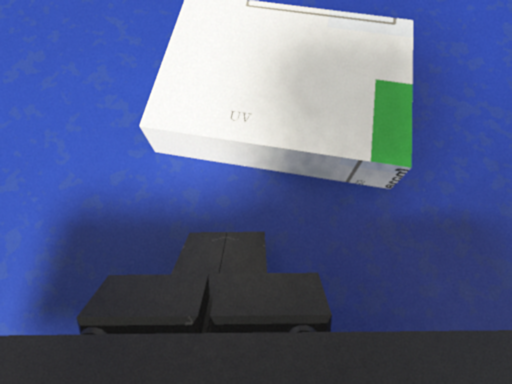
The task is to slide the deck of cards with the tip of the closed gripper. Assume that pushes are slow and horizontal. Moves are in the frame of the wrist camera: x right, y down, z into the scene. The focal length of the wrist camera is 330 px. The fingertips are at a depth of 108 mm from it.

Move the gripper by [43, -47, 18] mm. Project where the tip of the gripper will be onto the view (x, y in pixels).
[343, 120]

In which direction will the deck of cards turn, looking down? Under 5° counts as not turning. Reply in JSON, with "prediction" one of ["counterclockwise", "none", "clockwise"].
{"prediction": "counterclockwise"}
